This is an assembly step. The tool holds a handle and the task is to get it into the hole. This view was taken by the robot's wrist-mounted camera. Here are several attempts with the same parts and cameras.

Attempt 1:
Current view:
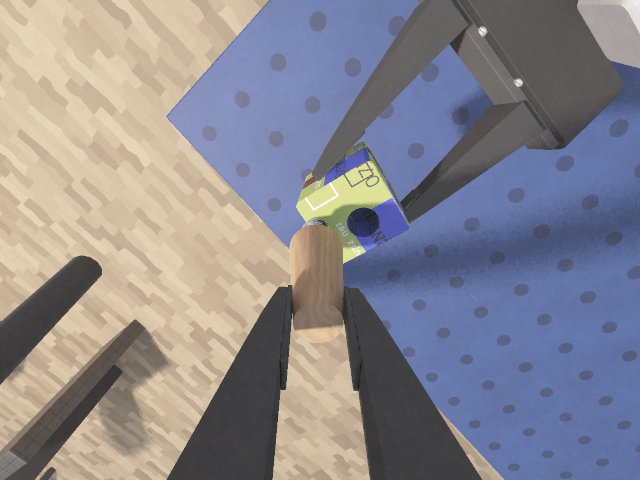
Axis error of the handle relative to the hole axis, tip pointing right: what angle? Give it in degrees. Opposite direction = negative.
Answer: -4.8

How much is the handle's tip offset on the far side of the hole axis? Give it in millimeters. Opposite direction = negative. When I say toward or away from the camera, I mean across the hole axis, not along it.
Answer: 5
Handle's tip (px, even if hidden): (315, 231)
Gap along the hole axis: 2 mm

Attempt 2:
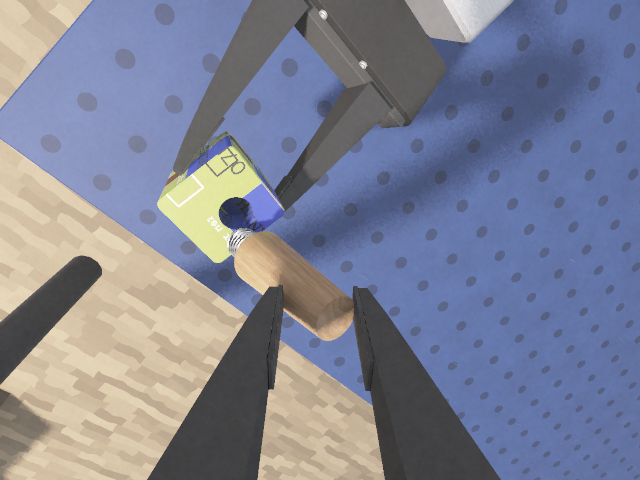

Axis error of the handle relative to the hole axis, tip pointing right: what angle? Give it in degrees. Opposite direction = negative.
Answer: -20.7

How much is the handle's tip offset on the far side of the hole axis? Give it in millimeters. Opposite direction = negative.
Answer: 14
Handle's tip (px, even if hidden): (241, 242)
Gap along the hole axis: 3 mm

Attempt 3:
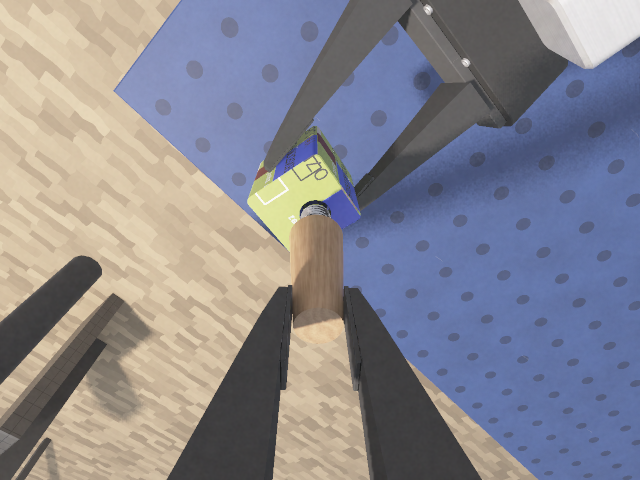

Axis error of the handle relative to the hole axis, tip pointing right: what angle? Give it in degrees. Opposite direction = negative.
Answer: -0.2

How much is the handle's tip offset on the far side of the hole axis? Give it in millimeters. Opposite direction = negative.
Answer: 0
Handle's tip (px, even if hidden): (315, 217)
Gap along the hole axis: 3 mm

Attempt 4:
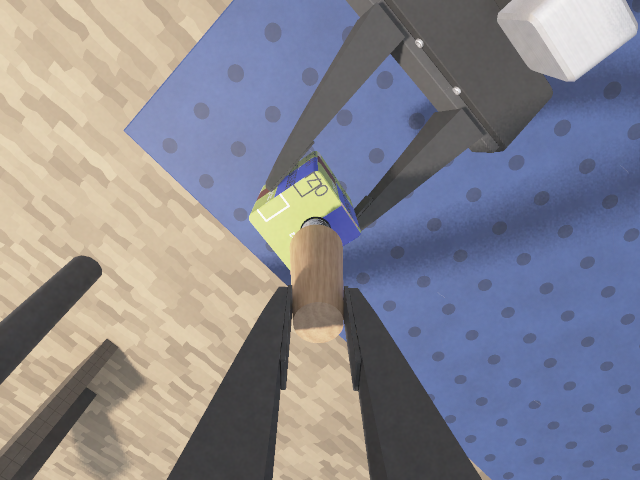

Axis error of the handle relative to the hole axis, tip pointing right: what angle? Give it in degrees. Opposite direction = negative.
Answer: -0.2

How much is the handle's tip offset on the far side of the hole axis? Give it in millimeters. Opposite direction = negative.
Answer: 0
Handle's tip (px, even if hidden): (315, 231)
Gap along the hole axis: 1 mm

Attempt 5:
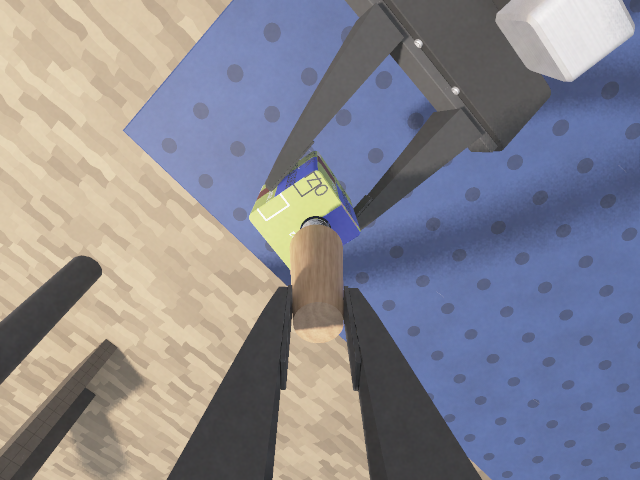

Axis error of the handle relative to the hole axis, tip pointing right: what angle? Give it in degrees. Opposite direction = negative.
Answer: 0.0

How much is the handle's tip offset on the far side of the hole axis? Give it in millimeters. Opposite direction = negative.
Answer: 0
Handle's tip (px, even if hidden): (315, 231)
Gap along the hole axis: 2 mm
